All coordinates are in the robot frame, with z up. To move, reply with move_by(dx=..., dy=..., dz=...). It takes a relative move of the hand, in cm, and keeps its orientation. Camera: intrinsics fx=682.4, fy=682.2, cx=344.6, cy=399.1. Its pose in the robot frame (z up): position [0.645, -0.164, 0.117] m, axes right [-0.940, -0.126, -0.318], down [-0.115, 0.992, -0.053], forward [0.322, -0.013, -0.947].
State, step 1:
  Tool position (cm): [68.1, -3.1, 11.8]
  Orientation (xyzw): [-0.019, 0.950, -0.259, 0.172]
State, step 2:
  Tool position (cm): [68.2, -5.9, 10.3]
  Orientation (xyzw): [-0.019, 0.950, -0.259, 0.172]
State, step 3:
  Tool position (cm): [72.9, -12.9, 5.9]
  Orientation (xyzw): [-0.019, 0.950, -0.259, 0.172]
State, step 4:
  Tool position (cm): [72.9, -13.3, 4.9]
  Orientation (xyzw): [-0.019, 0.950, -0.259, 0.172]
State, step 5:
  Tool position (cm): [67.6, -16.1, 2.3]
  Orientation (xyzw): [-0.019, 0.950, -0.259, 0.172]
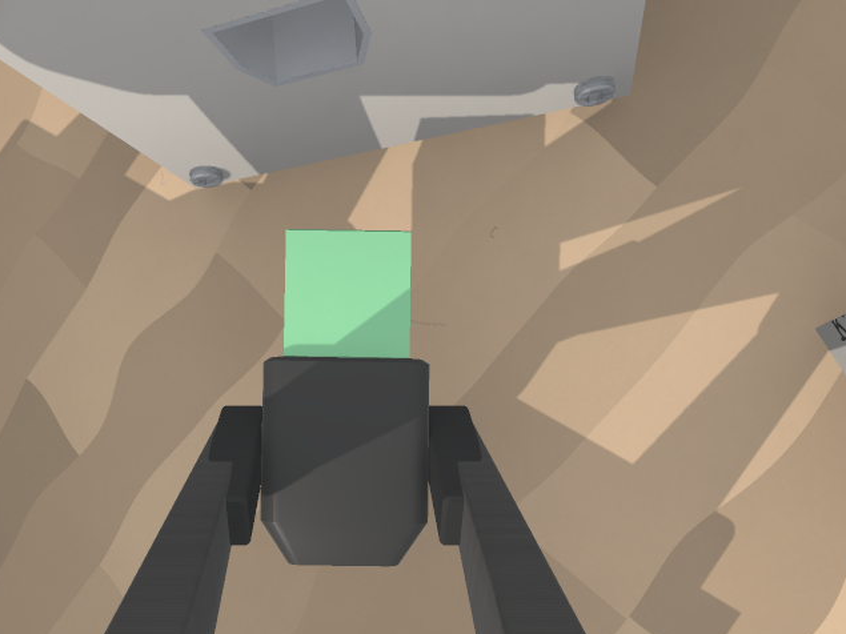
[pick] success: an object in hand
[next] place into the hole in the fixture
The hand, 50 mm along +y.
move_by(dx=0.0, dy=5.0, dz=0.0)
